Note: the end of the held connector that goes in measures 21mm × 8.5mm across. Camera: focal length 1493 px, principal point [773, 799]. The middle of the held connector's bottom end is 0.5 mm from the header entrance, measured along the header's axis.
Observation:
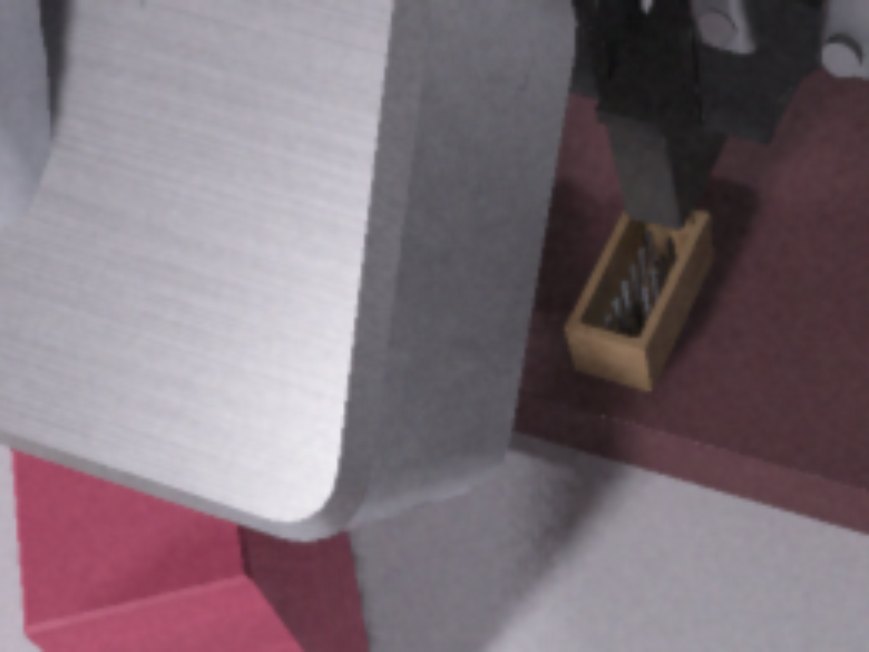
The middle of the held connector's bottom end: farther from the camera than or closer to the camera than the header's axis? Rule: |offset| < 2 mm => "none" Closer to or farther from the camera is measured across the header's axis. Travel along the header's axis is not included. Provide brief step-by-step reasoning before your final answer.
Bottom at [682, 167], header at [638, 270]
Gap along the axis ≈ 0.5 mm
Pushed straight in, it lands at [682, 170]
Its miss has a component of 92.6 px farther from the camera
Scale that way ≈ 5.78 px/mm
Offset = 92.6 / 5.78 = 16.0 mm
Final answer: Farther
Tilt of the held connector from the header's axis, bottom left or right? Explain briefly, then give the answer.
Bottom at [682, 167]
10 mm back along its center line: [672, 110]
If it were straight, that would be at [675, 109]
The difference has a component of 2.8 px left
At about 7.61 px/mm, that's 2.8 / 7.61 = 0.4 mm
Its upper end leans asin(0.4 / 10) = 2° that way, so its bottom points right
Final answer: Right
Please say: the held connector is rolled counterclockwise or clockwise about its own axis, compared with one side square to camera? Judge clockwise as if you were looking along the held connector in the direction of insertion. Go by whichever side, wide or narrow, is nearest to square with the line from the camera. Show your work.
Across its bottom, its midline runs from [653, 160] to [710, 174]
Square to the camera, that would run from [651, 172] to [712, 162]
So it's rolled about 30° clockwise
Final answer: Clockwise
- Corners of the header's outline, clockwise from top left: [637, 202], [697, 218], [638, 340], [577, 323]
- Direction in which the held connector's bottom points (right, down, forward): [0.07, 0.35, 0.93]
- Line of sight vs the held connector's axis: 44°
